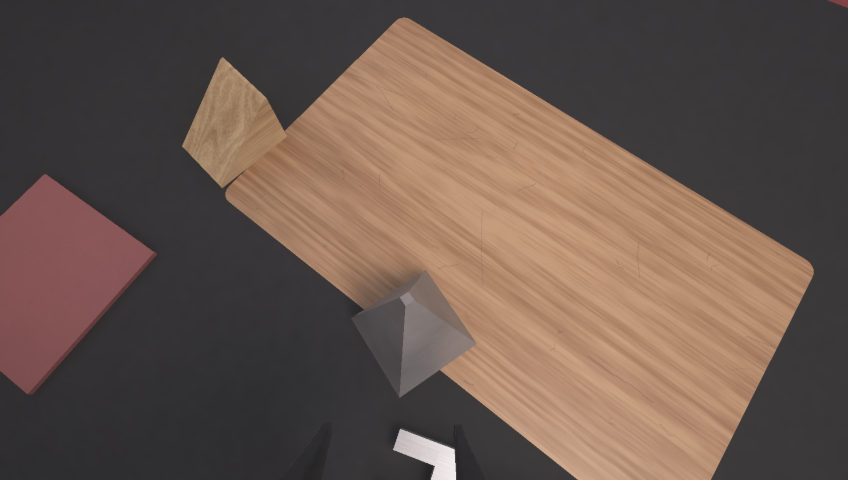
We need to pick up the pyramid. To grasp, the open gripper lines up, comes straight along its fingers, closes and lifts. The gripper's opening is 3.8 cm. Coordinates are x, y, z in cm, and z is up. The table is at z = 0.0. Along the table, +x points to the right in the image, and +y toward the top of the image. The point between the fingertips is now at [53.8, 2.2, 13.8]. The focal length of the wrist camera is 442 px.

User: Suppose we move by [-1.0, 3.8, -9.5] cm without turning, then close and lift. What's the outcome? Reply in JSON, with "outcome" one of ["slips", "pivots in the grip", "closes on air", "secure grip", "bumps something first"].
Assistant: {"outcome": "bumps something first"}
